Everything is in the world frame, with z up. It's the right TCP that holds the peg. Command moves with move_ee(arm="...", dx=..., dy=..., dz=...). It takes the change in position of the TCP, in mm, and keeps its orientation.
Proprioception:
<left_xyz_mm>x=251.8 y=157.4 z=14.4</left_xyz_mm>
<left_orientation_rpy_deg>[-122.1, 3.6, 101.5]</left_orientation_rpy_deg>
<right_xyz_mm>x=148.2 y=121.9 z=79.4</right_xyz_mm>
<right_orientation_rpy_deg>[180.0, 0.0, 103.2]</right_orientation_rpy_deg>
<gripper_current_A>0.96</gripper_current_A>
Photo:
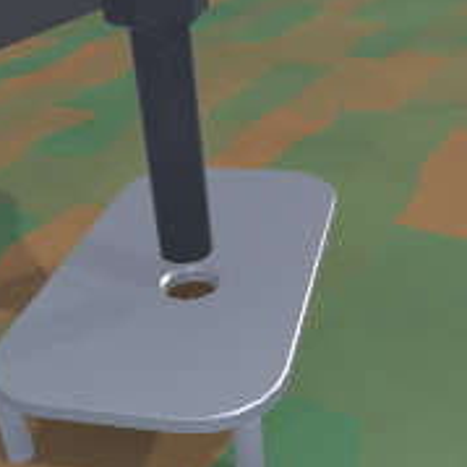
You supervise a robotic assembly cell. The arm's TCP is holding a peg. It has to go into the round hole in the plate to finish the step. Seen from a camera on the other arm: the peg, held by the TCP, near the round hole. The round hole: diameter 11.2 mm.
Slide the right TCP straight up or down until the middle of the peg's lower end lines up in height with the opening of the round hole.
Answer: move_ee(arm="right", dx=0.0, dy=0.0, dz=-7.8)
